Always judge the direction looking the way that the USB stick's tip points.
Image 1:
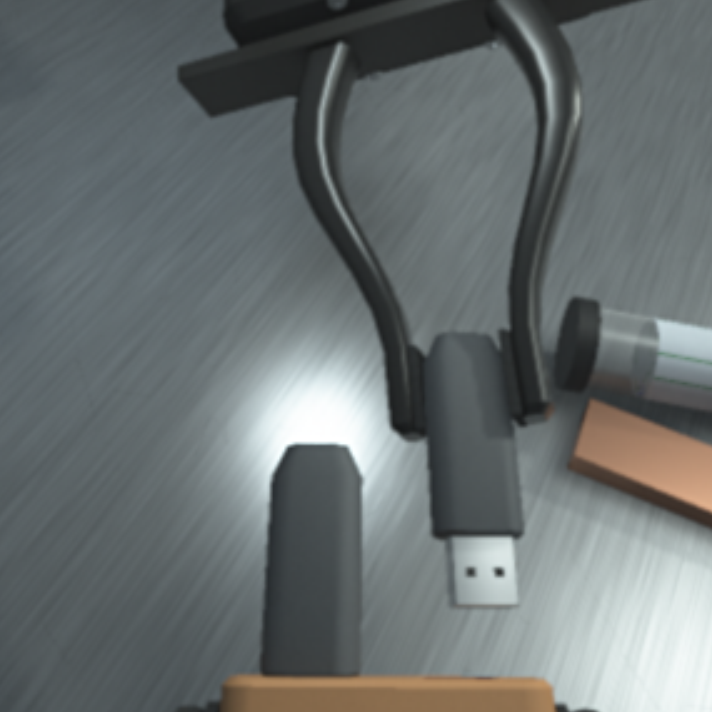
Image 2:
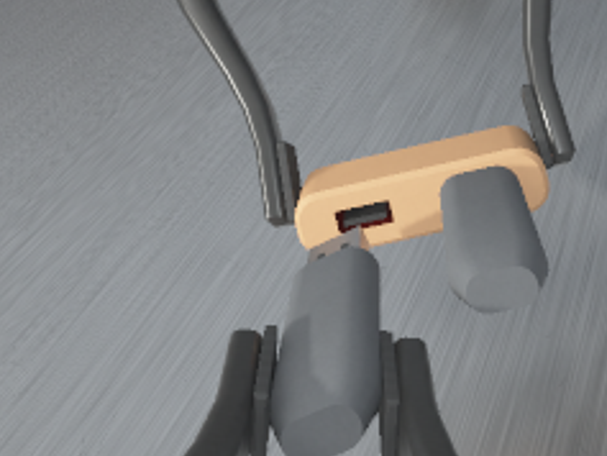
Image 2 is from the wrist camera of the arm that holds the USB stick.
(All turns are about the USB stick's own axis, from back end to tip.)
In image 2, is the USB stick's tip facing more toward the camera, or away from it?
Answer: Away
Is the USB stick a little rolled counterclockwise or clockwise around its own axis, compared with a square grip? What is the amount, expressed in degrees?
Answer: Counterclockwise, 28.8 degrees
